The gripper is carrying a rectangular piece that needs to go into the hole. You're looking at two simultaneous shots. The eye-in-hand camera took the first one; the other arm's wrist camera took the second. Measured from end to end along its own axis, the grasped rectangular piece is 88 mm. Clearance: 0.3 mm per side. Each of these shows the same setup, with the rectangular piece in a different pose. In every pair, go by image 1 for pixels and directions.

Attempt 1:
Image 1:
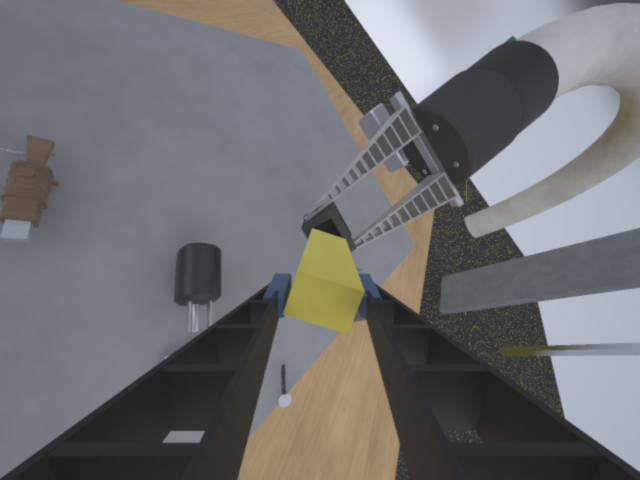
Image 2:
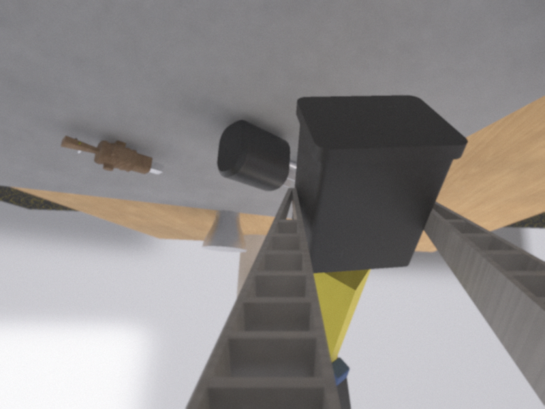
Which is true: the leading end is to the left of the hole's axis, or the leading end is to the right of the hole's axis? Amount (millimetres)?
3 mm left

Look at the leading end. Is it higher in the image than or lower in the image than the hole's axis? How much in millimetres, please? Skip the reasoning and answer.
1 mm lower

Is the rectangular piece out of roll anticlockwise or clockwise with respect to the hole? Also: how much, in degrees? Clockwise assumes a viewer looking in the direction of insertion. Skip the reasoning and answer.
42° anticlockwise
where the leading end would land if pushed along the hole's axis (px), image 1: (324, 239)

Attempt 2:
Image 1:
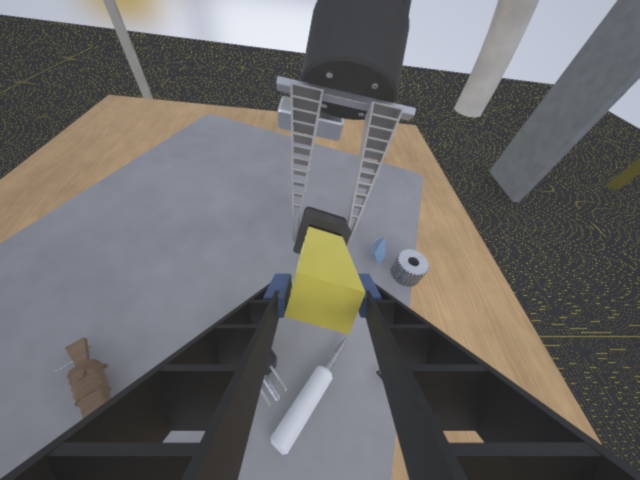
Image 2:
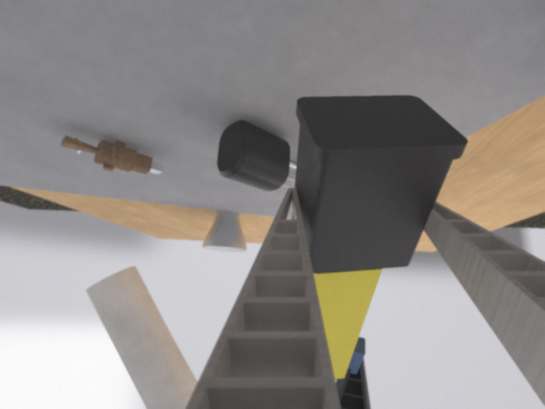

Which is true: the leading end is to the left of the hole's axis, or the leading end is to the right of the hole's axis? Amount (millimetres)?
0 mm

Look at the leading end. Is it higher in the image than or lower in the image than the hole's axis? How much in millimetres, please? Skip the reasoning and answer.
0 mm

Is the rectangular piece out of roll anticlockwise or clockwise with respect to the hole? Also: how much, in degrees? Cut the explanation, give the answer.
0°
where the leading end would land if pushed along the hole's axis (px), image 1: (321, 240)

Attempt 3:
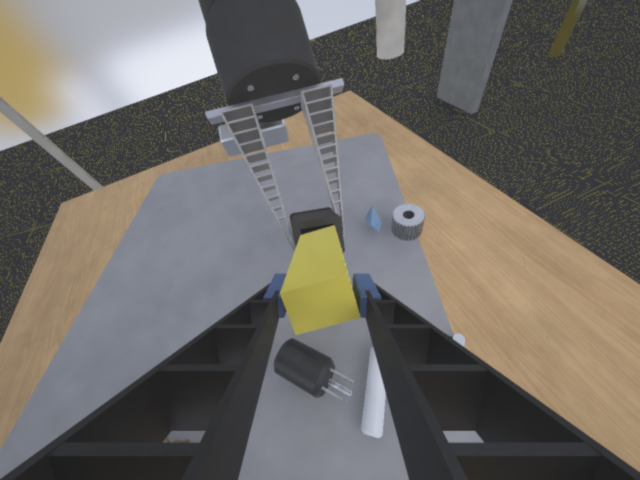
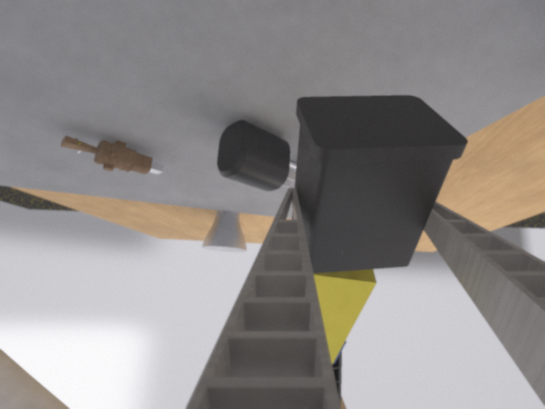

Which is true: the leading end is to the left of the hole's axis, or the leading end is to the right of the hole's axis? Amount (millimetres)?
0 mm

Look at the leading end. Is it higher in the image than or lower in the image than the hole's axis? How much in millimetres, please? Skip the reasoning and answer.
0 mm

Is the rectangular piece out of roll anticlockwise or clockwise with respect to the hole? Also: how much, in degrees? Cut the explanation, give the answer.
8° anticlockwise
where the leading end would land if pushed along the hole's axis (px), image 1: (319, 238)
